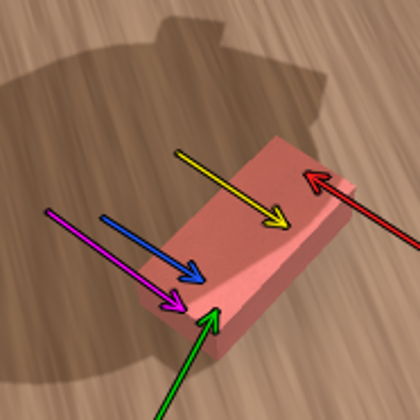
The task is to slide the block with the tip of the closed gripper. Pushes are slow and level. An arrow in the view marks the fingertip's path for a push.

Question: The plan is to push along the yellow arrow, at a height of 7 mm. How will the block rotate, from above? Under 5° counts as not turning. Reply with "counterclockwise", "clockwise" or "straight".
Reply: clockwise
